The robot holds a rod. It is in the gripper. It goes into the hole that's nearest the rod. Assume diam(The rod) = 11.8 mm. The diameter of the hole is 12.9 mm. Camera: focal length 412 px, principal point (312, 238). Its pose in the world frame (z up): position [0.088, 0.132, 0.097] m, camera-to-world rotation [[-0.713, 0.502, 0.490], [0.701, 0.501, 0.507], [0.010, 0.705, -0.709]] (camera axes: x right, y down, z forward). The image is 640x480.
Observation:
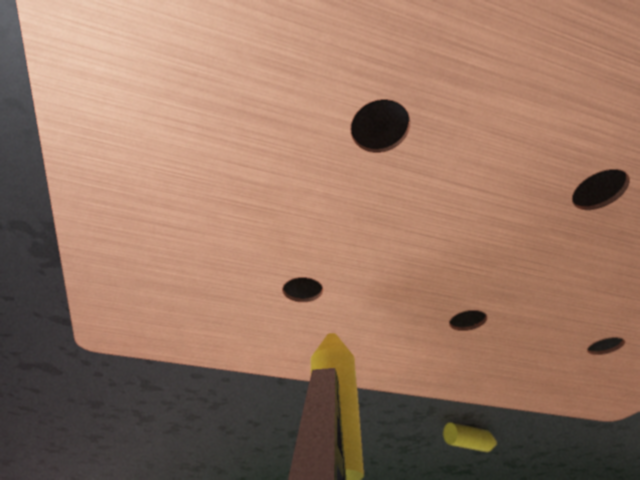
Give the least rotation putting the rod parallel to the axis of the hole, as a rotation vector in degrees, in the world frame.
[1, -2, 0]
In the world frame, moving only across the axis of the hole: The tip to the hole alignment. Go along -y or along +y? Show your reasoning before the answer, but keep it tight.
Move right ≈ -8.3 mm, along [-0.73, 0.69, 0.00]
Move farther from the camera ≈ 1.7 mm, along [0.69, 0.73, 0.00]
y: -8.3 × 0.69 + 1.7 × 0.73 = -4.5 mm
Answer: -y
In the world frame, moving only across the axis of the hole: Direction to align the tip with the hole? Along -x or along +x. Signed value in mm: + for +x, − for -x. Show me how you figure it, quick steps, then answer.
Move right ≈ -8.3 mm, along [-0.73, 0.69, 0.00]
Move farther from the camera ≈ 1.7 mm, along [0.69, 0.73, 0.00]
x: -8.3 × -0.73 + 1.7 × 0.69 = 7.2 mm
Answer: 7.2
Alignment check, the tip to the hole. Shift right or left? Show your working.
Tip at (331, 335), hole at (302, 290)
Gap along the axis ≈ 17.4 mm
Pushed straight in, it lands at (329, 286)
Its miss has a component of 26.6 px right
Scale that way ≈ 3.23 px/mm
Offset = 26.6 / 3.23 = 8.2 mm
Answer: left
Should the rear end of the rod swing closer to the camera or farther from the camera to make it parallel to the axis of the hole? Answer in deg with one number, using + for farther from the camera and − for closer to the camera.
-2
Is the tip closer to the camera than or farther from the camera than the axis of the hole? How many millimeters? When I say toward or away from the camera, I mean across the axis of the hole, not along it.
closer, 1.7 mm
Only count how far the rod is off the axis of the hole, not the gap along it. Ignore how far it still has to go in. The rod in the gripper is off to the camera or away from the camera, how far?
To the camera, 1.7 mm.
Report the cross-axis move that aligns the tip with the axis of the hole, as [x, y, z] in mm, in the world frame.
[7.2, -4.4, 0.0]
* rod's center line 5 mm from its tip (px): (332, 352)
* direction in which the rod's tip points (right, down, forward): [0.00, -0.72, 0.69]
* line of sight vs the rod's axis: 60°
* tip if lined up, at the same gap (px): (302, 339)
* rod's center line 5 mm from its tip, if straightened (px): (332, 351)
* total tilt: 2°
